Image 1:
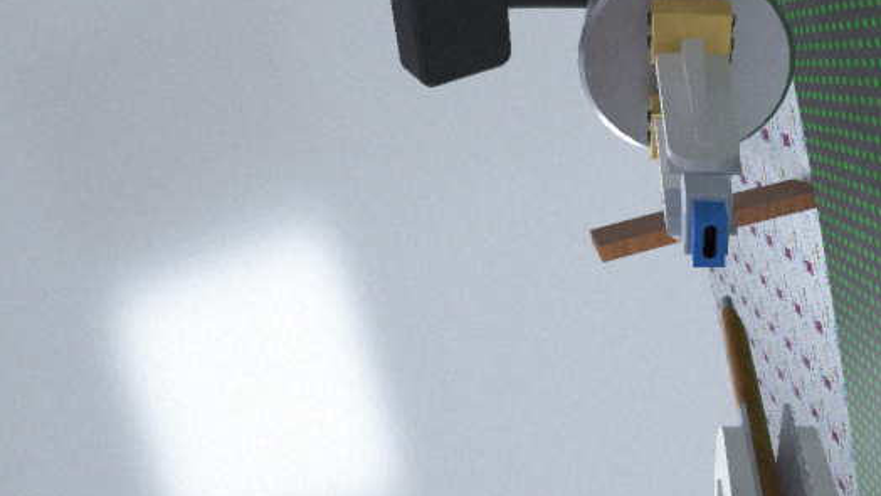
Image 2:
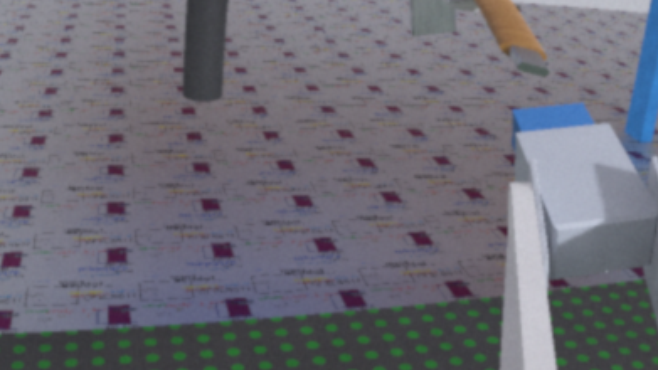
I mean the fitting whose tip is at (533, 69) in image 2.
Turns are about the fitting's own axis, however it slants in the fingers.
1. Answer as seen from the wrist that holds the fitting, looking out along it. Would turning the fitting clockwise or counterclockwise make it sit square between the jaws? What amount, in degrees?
Clockwise, 22.2°
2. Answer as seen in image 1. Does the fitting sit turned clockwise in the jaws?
No
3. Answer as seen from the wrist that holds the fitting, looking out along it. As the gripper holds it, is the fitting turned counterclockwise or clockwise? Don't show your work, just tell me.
Counterclockwise
